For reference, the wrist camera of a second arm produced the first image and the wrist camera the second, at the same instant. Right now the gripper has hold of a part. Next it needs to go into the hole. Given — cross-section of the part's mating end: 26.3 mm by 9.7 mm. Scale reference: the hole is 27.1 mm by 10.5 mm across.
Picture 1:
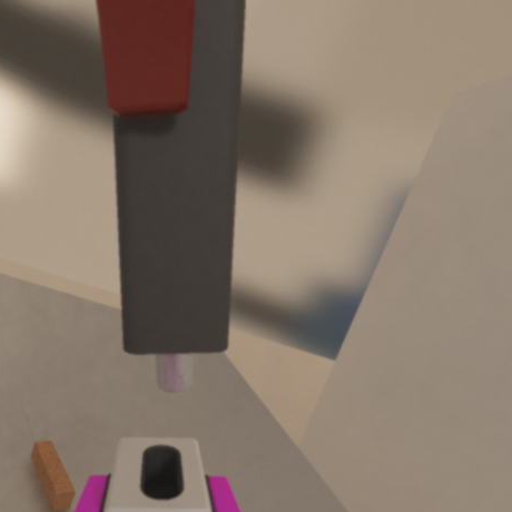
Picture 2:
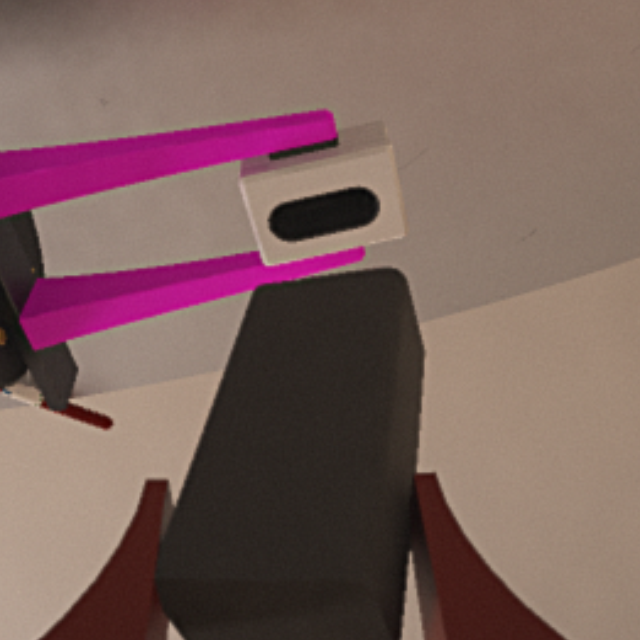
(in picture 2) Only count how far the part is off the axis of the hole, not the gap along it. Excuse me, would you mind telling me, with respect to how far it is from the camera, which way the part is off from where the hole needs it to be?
Too far from the camera
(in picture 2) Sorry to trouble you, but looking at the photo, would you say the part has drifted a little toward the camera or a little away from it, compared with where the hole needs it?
away
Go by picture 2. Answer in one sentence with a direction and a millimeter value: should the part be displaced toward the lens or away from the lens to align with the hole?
It should be displaced 2 mm toward the lens.
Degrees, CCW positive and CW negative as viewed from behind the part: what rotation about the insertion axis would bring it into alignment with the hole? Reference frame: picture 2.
-2°
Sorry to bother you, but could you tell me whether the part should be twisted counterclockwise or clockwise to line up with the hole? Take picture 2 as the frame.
Clockwise
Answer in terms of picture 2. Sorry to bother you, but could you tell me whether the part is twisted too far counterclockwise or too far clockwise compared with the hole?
Counterclockwise
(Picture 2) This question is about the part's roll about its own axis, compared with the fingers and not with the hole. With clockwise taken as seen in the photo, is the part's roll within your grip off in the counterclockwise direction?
Yes
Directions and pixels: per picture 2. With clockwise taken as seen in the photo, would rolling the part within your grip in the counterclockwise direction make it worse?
Yes
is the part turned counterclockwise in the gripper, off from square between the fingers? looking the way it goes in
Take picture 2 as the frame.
yes
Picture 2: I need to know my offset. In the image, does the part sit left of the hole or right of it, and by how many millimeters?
Right of it, 3 mm
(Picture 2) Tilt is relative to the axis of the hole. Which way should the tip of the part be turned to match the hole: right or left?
Left
